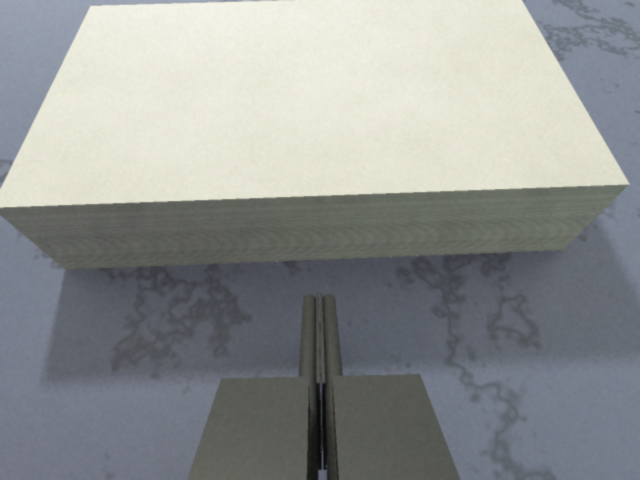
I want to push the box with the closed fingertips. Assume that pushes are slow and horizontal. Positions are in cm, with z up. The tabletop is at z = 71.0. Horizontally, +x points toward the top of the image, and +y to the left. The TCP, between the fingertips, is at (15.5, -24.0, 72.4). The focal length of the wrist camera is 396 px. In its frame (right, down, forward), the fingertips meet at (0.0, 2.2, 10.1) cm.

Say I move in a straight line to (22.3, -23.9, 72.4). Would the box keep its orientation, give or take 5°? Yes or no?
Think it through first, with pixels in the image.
The push goes from (319, 327) to (316, 139).
In the image, it goes mostly up.
The center of mass is at (310, 119). Projected to the push's height, it's at (311, 125).
The push's line passes through the center of mass.
Pushing up, through the center of mass, slides it with almost no turn.
Answer: Yes

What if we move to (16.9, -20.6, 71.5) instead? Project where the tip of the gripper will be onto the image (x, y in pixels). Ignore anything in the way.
(204, 294)

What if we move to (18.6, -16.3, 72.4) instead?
(60, 228)
